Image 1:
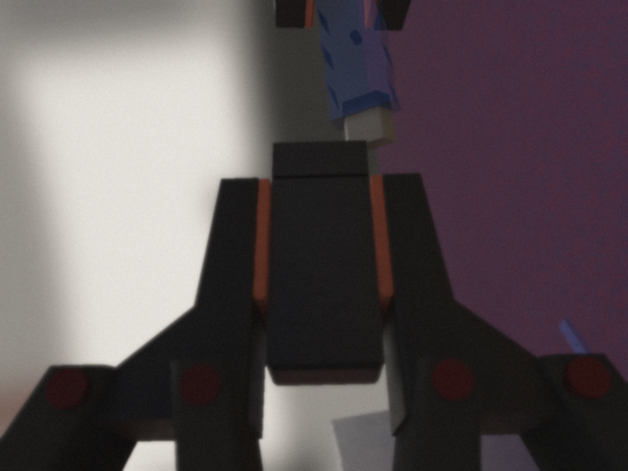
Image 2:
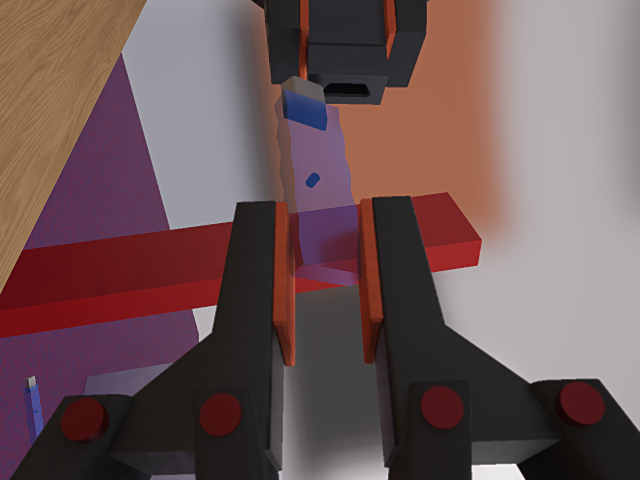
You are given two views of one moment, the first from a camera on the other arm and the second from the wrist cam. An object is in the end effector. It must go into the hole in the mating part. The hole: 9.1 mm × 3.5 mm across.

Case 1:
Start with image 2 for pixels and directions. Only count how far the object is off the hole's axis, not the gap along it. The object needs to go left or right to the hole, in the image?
Right
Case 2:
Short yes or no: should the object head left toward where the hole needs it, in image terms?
No
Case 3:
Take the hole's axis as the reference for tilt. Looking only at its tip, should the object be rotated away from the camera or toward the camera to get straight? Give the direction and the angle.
Toward the camera, 12.7°
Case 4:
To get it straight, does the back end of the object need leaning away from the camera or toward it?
Away from the camera
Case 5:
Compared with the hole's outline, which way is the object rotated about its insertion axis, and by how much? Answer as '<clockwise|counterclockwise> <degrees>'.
clockwise 26.4
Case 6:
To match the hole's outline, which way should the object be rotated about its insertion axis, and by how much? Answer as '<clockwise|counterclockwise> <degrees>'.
counterclockwise 26.4
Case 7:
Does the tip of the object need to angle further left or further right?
Further right
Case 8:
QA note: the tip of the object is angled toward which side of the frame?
Left
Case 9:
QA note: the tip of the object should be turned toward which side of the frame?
Right
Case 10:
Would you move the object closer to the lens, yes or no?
No
